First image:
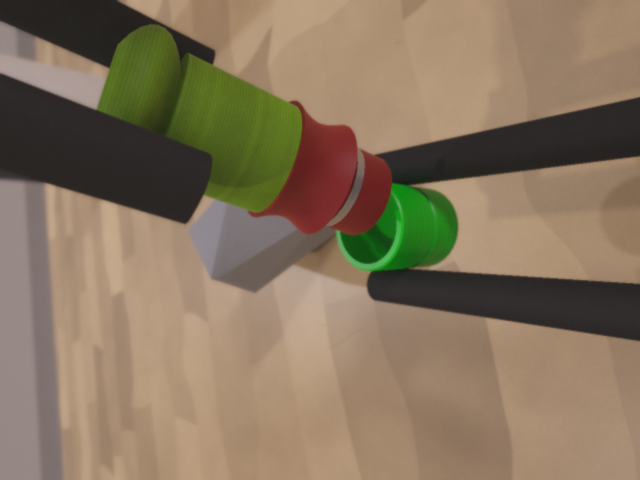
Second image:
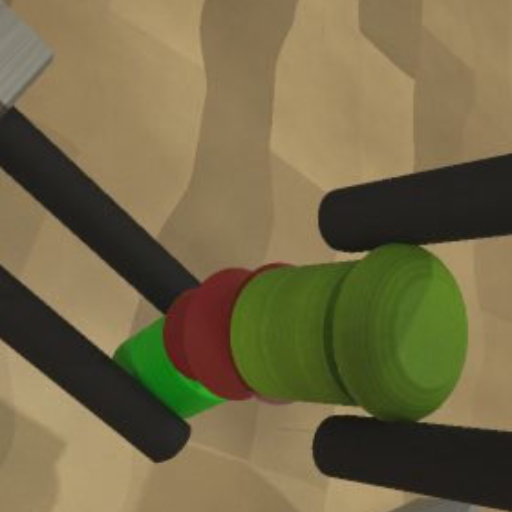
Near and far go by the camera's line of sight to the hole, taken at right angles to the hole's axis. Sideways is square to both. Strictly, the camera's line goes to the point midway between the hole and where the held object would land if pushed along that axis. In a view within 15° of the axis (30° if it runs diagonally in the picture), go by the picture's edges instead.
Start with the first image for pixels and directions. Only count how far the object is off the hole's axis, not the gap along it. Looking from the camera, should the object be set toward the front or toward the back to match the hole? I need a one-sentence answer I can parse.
It should be set toward the back.
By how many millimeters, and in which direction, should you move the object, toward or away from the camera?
6.2 mm away from the camera
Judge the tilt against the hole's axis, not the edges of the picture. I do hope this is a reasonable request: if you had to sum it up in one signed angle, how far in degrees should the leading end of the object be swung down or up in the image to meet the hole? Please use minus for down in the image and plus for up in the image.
+15°
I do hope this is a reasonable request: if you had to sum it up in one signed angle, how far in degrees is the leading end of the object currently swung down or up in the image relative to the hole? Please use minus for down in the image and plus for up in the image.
-15°
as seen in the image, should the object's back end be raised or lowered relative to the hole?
it should be lowered.
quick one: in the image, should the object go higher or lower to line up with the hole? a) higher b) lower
b
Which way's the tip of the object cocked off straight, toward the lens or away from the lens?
Toward
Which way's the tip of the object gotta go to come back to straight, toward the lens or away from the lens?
Away
